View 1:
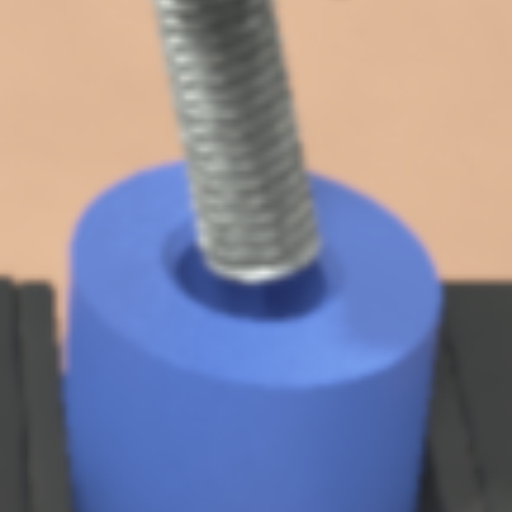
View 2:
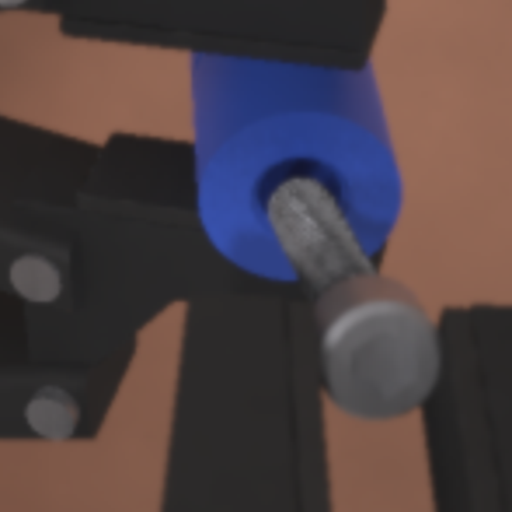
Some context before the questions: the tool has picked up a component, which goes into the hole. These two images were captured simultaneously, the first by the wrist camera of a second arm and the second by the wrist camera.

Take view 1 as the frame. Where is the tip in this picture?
(262, 250)
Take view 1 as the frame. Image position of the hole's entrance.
(252, 263)
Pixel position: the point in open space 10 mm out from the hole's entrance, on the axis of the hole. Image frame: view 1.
(270, 55)
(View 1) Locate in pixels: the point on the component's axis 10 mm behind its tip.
(219, 31)
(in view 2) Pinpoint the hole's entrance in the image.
(300, 198)
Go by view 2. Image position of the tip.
(300, 208)
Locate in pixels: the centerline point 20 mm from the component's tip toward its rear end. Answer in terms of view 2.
(367, 335)
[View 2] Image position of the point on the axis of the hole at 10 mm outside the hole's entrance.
(314, 286)
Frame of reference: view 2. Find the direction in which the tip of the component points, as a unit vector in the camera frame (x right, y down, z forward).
[-0.09, -0.18, 0.98]
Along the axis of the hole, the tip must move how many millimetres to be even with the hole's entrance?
0.7 mm
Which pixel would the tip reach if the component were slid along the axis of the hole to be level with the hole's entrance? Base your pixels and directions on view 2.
(299, 202)
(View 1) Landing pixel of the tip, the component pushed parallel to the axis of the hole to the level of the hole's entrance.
(260, 264)
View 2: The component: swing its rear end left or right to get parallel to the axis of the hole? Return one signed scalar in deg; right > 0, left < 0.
-8
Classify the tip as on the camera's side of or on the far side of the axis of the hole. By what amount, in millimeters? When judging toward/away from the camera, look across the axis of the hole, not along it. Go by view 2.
Far side, 0.3 mm
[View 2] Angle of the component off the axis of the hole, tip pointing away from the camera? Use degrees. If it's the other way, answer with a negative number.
12
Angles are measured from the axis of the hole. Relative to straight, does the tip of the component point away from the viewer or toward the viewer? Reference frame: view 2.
away
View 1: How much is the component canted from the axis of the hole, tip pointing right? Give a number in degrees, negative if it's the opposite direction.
14
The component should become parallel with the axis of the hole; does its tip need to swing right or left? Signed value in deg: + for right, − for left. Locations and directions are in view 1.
-14
